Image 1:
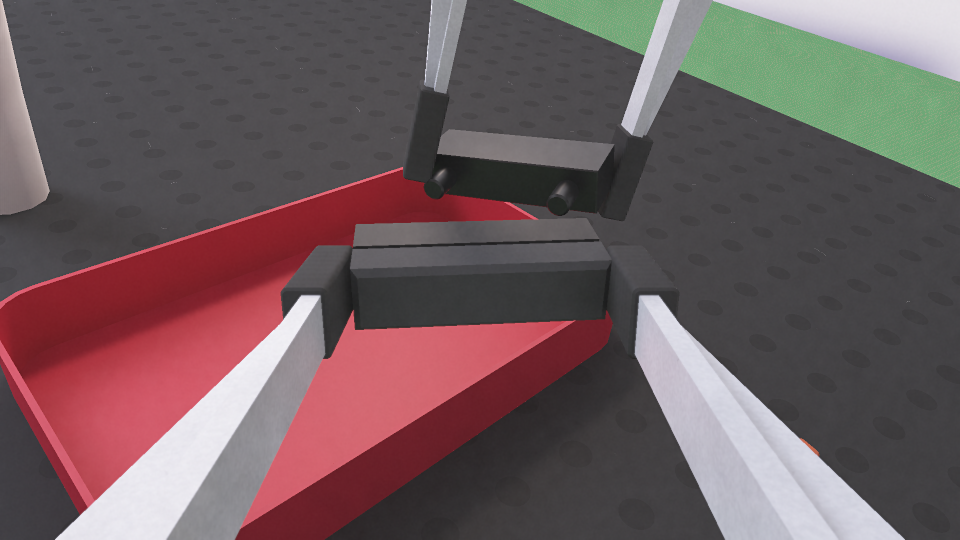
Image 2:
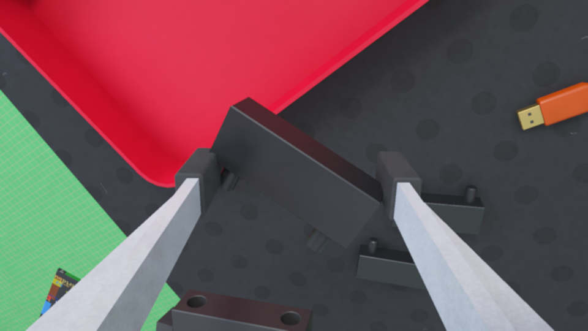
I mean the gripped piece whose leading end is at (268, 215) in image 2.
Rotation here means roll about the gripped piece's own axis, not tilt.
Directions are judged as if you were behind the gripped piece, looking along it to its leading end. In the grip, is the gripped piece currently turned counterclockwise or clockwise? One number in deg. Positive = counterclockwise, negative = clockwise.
-20
